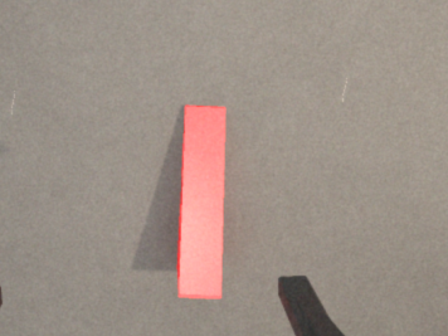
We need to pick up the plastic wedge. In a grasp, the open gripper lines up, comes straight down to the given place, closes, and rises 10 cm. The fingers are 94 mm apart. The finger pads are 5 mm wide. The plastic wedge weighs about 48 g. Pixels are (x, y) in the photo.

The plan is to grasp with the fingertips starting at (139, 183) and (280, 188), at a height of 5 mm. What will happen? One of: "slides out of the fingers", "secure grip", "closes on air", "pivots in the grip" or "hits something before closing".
secure grip
